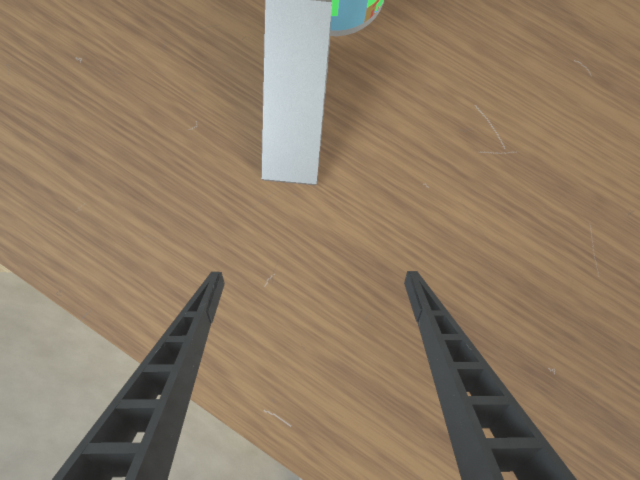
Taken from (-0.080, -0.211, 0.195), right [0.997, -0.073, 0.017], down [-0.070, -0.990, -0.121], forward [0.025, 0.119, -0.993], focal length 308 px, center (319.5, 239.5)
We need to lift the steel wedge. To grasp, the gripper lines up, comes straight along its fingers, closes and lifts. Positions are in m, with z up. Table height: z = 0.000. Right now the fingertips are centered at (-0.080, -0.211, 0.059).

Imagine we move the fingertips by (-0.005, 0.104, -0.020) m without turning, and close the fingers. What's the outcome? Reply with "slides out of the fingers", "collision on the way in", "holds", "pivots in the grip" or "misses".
misses
